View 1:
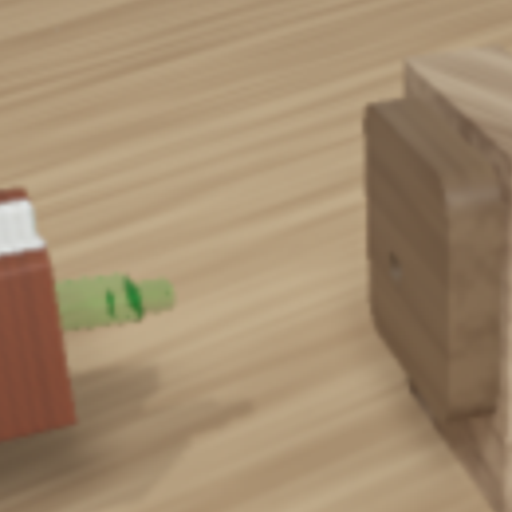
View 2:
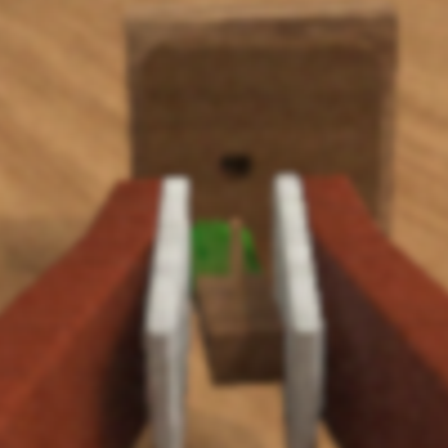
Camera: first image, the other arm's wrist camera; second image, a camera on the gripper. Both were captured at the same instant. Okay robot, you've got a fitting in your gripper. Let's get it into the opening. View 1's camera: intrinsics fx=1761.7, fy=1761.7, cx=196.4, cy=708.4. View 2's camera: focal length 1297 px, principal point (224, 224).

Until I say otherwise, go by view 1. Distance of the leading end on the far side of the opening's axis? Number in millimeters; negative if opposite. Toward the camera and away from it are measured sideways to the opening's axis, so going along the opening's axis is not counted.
+3
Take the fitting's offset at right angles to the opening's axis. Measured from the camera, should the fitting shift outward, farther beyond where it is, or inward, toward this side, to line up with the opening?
Inward
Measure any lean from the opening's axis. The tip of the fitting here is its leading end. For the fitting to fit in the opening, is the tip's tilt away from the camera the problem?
Yes
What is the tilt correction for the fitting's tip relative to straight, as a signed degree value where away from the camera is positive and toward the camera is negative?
-7°
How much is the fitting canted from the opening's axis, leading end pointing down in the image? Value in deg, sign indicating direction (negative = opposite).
+2
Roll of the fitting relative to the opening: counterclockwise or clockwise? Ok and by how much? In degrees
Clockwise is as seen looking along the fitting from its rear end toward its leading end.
Unclear from this view: probably between 29° clockwise and 7° counterclockwise. A closer look or another angle would help.
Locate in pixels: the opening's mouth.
(395, 269)
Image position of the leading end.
(170, 292)
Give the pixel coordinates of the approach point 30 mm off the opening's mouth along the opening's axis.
(160, 306)
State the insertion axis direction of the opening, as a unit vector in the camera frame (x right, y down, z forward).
[0.98, -0.18, 0.11]
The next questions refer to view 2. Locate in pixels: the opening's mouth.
(236, 164)
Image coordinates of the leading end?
(209, 231)
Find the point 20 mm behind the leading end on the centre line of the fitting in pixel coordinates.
(225, 281)
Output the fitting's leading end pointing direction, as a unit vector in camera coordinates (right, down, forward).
[-0.10, -0.28, 0.95]
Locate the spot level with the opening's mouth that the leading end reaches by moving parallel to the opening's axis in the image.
(211, 163)
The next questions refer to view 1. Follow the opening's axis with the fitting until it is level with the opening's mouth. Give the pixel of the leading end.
(387, 257)
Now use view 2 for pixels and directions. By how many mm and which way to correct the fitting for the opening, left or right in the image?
4 mm right
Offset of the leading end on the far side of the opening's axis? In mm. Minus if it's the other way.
0
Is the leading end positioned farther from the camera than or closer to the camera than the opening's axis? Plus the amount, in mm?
0 mm
